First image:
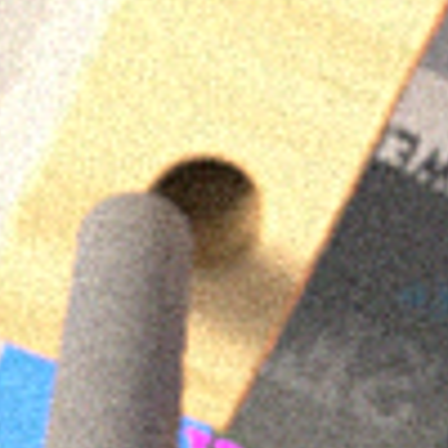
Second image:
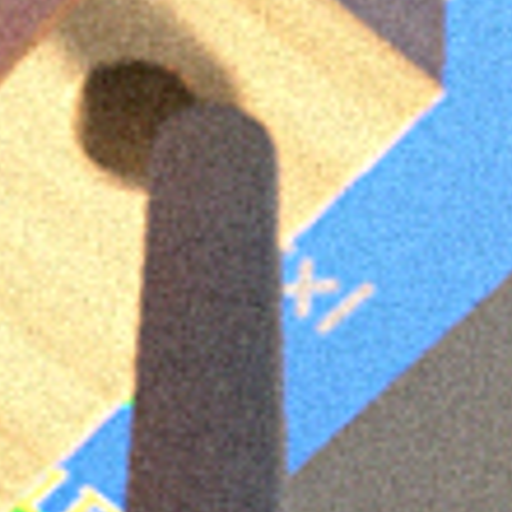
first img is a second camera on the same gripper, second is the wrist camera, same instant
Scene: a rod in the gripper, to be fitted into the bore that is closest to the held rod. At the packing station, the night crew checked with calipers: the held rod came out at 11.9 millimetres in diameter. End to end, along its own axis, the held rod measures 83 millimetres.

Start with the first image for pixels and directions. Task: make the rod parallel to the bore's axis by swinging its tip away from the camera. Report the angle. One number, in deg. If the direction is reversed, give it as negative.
+2.9

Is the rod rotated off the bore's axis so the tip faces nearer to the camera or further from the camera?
nearer

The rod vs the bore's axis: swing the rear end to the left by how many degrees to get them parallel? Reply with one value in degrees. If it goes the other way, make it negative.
-4.6

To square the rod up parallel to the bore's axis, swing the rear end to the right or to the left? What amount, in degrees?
right, 4.6°
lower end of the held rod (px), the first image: [134, 244]
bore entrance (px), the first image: [207, 217]
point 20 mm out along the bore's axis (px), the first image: [218, 286]
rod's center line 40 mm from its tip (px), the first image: [114, 426]
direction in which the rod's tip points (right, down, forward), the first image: [-0.03, -0.48, 0.87]
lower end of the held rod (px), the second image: [214, 162]
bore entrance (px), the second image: [135, 125]
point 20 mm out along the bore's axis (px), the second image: [105, 245]
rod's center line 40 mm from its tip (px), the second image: [208, 422]
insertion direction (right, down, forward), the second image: [0.10, -0.34, 0.94]
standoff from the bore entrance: 4 mm
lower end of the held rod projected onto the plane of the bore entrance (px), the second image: [219, 136]
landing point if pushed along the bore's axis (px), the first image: [133, 230]

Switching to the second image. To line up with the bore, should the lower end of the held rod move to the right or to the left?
left

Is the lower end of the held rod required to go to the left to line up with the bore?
yes
